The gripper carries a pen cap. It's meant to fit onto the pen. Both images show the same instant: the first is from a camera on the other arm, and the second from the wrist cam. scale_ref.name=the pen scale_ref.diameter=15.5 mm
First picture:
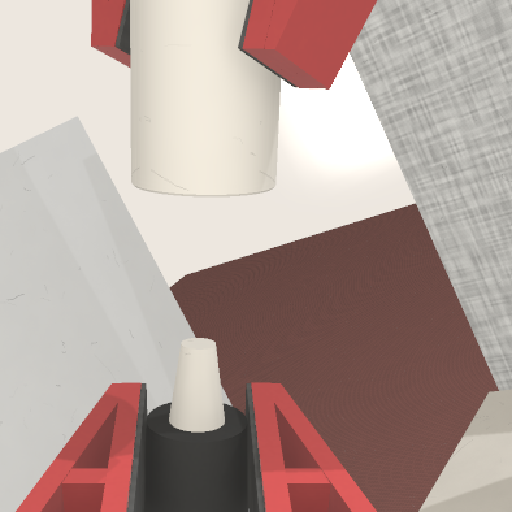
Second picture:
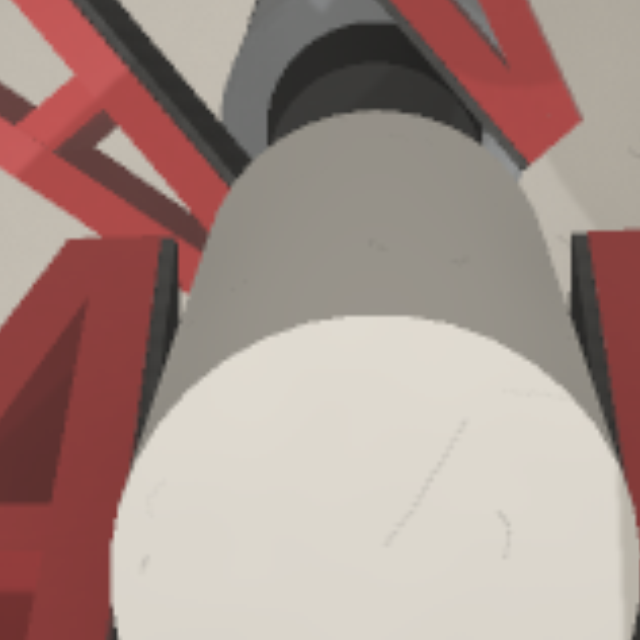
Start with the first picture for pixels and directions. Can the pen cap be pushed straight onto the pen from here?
Yes. It's lined up and straight, so push it straight on.
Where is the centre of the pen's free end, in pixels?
(198, 343)
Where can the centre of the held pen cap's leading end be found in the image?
(203, 184)
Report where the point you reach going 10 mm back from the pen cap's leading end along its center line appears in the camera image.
(205, 103)
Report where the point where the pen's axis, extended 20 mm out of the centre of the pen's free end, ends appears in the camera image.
(201, 194)
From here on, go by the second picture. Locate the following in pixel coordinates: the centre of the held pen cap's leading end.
(376, 281)
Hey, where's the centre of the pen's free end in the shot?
(375, 200)
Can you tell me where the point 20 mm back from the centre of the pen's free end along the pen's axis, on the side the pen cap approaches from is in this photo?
(376, 269)
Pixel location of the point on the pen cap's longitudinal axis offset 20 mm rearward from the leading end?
(376, 375)
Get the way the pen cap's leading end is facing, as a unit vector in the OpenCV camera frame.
[-0.03, -0.12, 0.99]
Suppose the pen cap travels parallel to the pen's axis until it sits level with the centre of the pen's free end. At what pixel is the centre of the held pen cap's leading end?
(375, 206)
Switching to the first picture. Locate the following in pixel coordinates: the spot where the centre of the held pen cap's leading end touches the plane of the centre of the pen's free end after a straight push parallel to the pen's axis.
(200, 342)
